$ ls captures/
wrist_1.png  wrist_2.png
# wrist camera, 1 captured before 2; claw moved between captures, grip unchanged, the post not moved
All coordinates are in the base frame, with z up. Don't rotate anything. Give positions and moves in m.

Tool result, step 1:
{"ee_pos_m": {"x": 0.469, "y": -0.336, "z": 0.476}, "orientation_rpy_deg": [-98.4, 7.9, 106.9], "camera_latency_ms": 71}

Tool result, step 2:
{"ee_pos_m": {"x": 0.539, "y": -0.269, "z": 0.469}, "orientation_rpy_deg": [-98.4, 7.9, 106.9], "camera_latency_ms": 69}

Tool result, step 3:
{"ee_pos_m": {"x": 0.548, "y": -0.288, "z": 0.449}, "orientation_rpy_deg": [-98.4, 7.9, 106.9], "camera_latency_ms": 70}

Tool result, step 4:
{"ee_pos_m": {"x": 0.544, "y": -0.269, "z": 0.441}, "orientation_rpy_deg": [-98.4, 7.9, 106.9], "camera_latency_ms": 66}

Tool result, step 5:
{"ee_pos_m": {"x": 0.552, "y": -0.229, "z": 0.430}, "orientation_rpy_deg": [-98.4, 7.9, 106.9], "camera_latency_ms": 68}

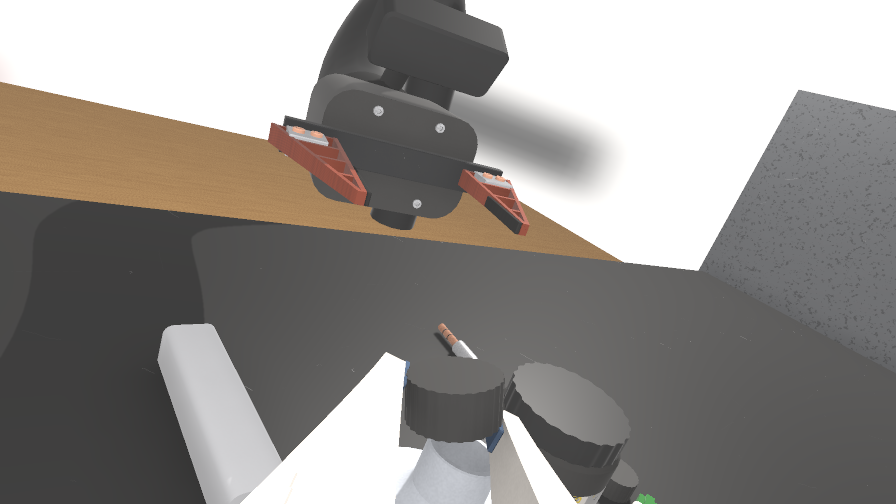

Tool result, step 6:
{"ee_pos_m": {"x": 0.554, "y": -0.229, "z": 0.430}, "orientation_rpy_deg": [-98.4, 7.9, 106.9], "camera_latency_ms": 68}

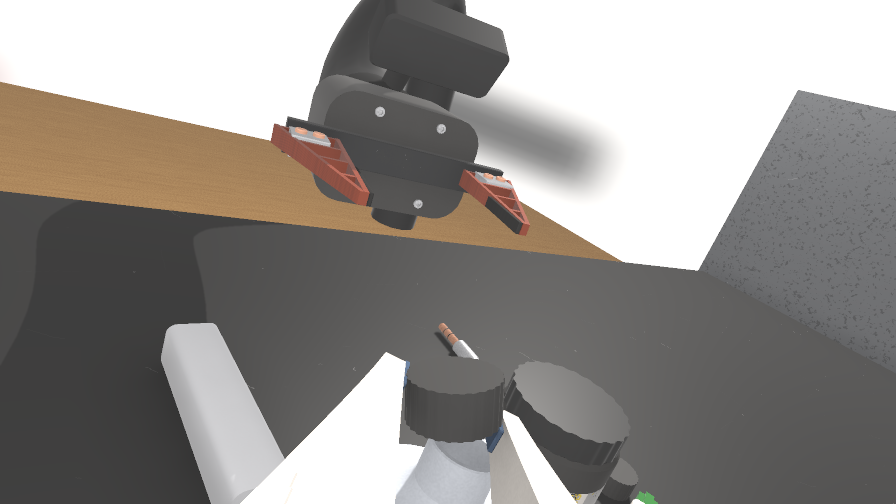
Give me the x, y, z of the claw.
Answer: {"x": 0.554, "y": -0.229, "z": 0.430}
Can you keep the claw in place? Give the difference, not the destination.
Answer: {"x": 0.000, "y": 0.000, "z": 0.000}
